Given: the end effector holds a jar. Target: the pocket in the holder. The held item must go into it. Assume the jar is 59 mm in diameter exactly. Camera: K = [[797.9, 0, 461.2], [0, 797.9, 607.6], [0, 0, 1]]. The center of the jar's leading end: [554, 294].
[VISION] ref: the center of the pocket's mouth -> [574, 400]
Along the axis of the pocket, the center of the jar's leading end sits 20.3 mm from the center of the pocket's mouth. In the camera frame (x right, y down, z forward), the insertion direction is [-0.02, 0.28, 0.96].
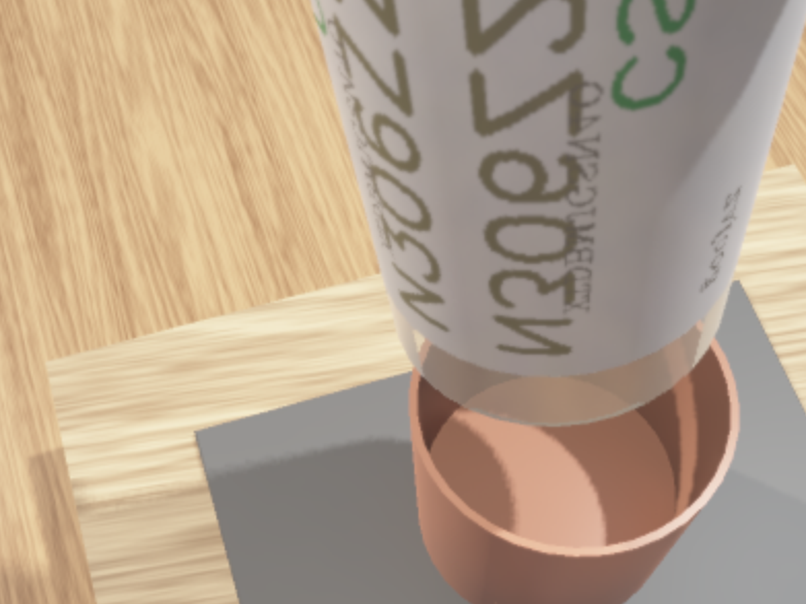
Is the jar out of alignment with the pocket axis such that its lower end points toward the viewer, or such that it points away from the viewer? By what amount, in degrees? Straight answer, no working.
4 deg toward
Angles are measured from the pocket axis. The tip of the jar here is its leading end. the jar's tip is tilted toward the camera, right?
yes
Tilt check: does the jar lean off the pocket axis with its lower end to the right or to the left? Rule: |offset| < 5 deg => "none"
Right
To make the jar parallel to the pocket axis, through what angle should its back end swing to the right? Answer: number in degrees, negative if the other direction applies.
8
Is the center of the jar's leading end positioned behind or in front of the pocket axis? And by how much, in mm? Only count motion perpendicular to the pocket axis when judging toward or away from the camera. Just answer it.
8 mm behind
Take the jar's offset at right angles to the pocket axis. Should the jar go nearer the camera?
Yes
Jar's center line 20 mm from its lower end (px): [555, 202]
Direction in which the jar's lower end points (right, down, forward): [0.10, 0.37, 0.92]
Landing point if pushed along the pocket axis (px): [542, 359]
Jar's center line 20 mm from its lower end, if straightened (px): [571, 211]
